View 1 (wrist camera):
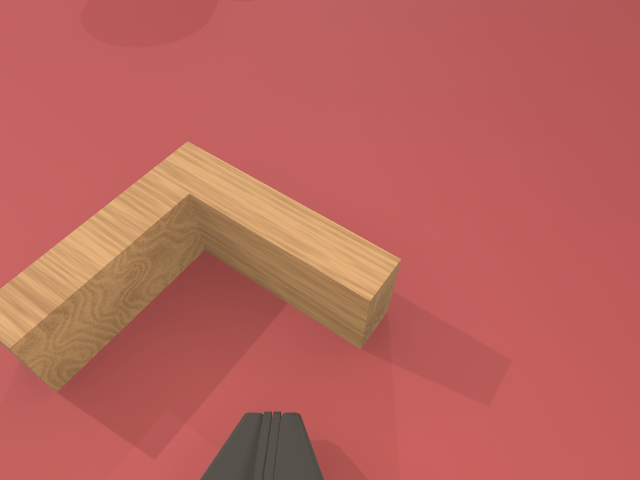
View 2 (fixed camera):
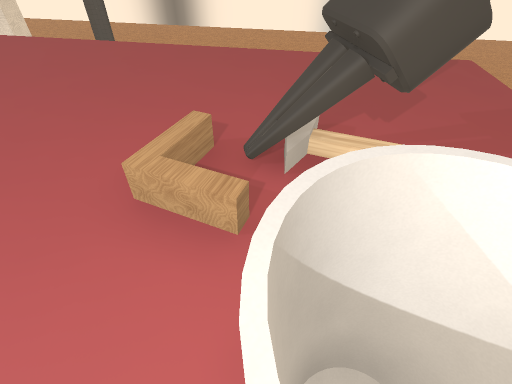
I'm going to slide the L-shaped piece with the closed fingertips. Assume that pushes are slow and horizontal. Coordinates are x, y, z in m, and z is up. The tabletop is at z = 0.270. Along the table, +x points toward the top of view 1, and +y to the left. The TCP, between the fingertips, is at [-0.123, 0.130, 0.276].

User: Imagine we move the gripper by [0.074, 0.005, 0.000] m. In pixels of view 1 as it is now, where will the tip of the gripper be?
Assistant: [270, 217]

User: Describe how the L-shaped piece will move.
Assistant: It slides, and turns counterclockwise by about 35° (seen from above).

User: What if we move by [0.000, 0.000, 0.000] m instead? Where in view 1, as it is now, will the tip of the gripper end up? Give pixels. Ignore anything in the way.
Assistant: [272, 421]

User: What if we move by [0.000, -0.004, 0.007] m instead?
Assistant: [285, 413]

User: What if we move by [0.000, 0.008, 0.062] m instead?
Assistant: [209, 313]

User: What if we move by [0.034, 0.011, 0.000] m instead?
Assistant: [245, 314]
